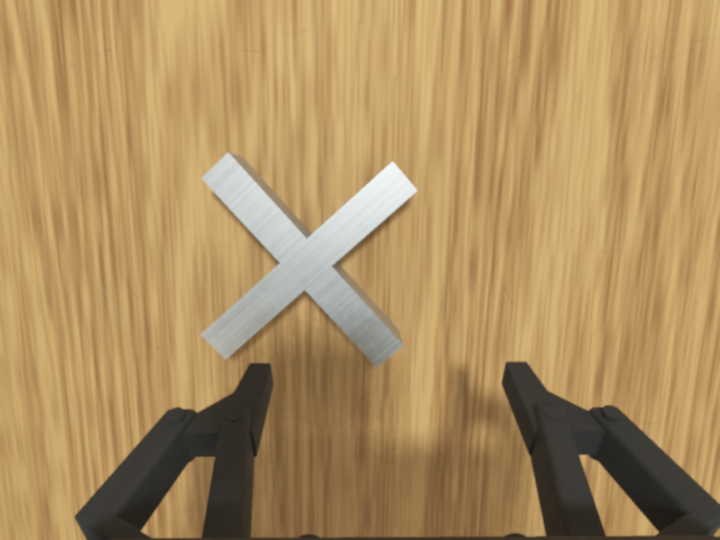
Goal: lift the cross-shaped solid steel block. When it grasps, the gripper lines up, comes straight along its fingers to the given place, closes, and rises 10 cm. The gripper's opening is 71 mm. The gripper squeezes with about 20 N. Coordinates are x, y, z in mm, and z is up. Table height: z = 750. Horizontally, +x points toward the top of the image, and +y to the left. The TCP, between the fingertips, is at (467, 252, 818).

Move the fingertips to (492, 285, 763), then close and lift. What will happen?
It's held firmly, and lifts cleanly.

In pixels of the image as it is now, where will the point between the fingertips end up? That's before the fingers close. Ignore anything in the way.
(302, 263)

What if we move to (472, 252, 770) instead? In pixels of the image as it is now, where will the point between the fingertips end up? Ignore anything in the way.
(380, 315)

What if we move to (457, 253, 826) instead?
(386, 417)

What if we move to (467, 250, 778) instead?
(387, 333)

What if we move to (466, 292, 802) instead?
(269, 357)

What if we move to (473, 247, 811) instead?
(402, 348)

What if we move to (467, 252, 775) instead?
(381, 330)

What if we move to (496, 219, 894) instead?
(683, 400)
